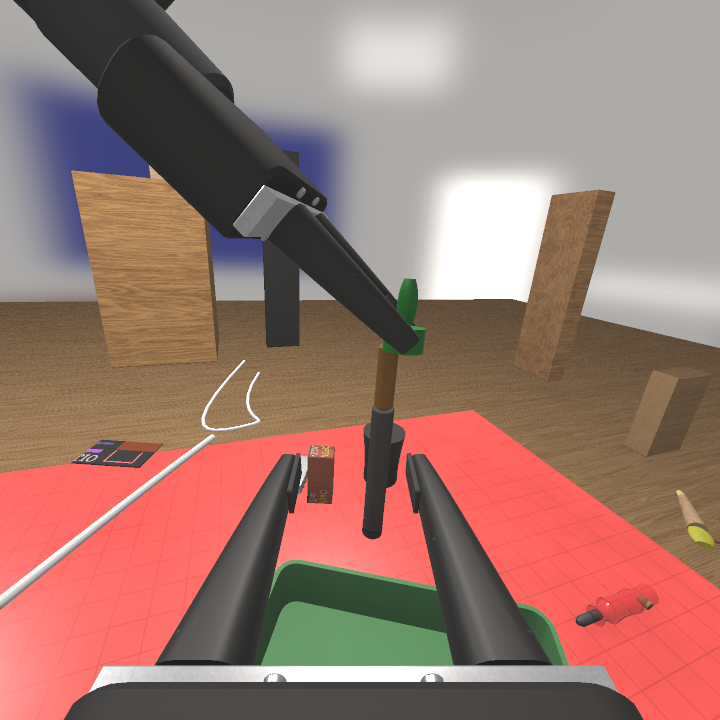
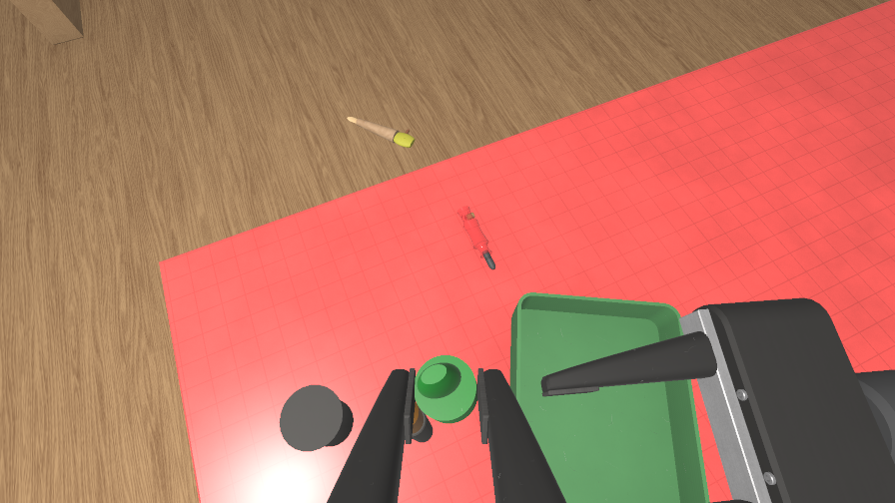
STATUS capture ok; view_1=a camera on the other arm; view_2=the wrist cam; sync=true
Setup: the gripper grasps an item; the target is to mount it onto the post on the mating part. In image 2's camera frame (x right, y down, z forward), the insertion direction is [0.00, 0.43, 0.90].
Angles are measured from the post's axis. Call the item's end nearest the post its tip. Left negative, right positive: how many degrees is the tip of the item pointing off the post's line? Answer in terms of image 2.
7.1°
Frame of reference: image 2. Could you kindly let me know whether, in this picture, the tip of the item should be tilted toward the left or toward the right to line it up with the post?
The tip should be tilted toward the left.
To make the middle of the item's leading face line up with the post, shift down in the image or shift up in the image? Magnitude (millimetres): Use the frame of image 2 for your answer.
Down, 6.9 mm
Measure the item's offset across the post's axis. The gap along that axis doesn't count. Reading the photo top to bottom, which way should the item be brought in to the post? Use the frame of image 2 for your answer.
Toward the bottom
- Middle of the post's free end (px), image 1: (389, 343)
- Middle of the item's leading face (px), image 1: (402, 351)
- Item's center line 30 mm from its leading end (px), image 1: (408, 296)
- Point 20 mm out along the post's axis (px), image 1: (392, 311)
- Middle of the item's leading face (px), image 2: (449, 392)
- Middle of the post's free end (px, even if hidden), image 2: (402, 411)
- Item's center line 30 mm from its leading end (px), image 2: (438, 379)
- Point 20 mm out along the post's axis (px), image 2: (396, 406)
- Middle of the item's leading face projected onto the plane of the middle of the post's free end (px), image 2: (449, 392)
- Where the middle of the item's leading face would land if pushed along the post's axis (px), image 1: (402, 353)
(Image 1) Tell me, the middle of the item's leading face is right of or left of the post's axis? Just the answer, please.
Right
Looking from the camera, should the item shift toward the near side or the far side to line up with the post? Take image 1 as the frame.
Far side
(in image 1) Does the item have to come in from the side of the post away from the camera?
No
